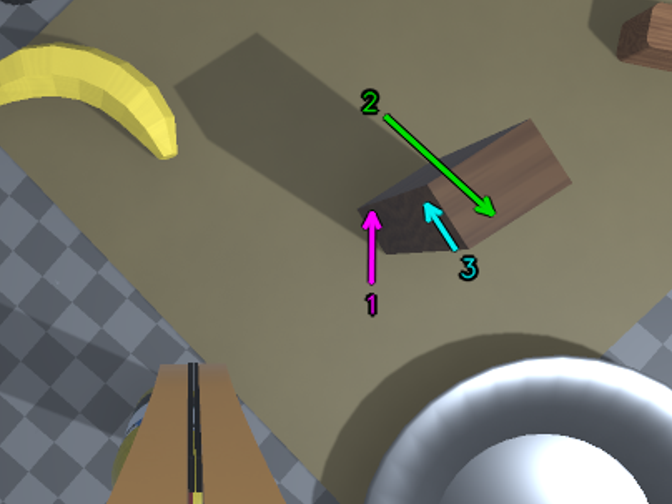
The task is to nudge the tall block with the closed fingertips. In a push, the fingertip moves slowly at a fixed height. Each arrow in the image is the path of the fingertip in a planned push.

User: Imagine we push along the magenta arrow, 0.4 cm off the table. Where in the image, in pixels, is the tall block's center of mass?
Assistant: (445, 198)

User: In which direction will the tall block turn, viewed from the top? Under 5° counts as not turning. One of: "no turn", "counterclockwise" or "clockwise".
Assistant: clockwise
